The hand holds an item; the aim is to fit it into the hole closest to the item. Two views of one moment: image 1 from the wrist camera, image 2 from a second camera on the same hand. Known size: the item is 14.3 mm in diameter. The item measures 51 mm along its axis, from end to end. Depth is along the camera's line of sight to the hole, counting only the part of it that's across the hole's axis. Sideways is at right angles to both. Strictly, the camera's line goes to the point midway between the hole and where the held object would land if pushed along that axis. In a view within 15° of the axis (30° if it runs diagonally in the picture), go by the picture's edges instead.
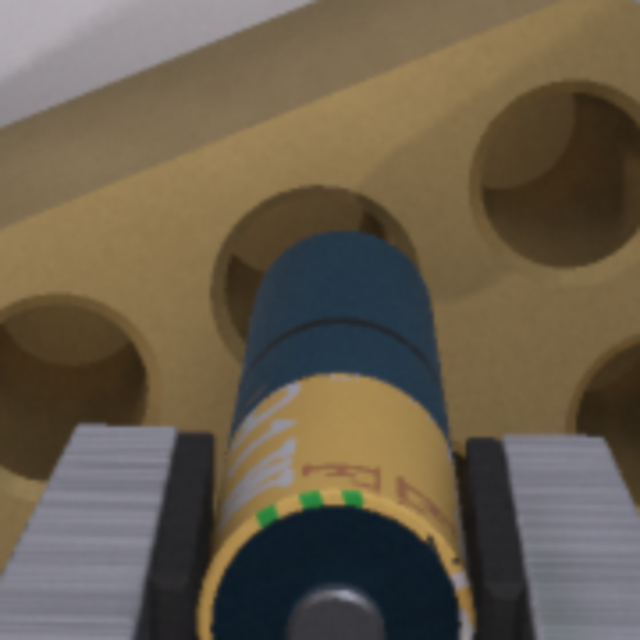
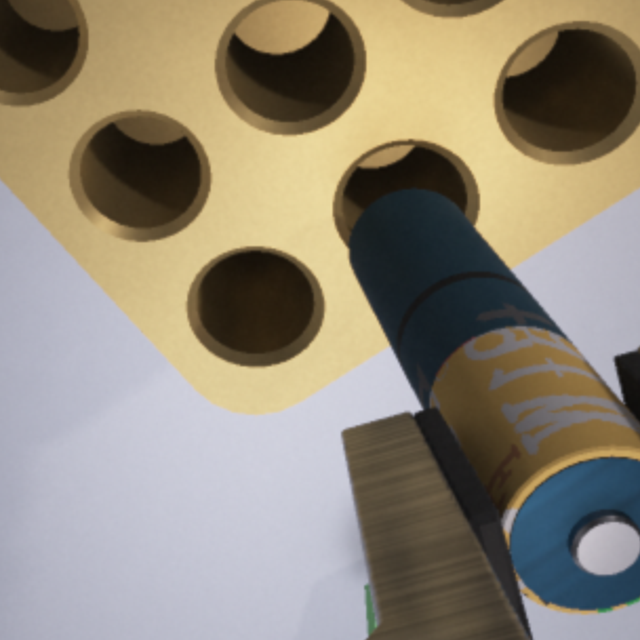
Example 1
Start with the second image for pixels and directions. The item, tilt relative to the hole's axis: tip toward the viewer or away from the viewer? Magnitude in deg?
0 deg
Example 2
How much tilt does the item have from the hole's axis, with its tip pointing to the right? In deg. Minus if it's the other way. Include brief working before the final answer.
Tip at (408, 244)
50 mm back along its center line: (600, 536)
If it were straight, that would be at (524, 562)
The difference has a component of 81.5 px to the right
At about 14.52 px/mm, that's 81.5 / 14.52 = 5.6 mm
Its back end leans asin(5.6 / 50) = 6° that way, so its tip points to the left
Answer: -6
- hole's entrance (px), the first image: (316, 290)
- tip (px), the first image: (342, 317)
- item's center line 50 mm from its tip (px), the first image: (335, 626)
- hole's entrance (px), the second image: (405, 206)
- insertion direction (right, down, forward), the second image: [0.08, -0.34, 0.94]
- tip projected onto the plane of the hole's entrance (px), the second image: (396, 212)
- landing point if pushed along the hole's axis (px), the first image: (331, 285)
